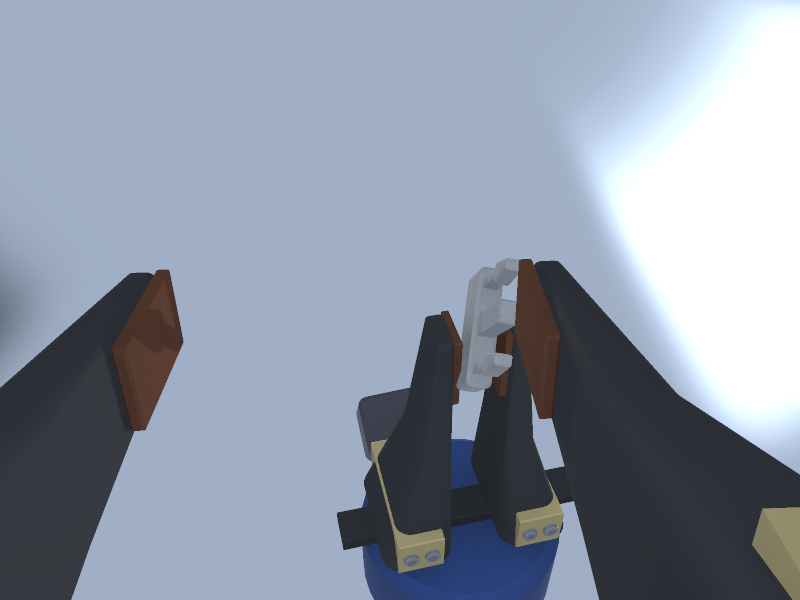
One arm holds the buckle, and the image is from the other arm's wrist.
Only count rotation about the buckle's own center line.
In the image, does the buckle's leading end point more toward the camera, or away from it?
toward
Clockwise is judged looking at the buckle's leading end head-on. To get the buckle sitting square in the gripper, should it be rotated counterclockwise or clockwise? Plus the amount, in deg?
counterclockwise, 19°
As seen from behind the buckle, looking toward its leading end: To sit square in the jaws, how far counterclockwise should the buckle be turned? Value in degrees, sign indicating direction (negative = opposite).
-19
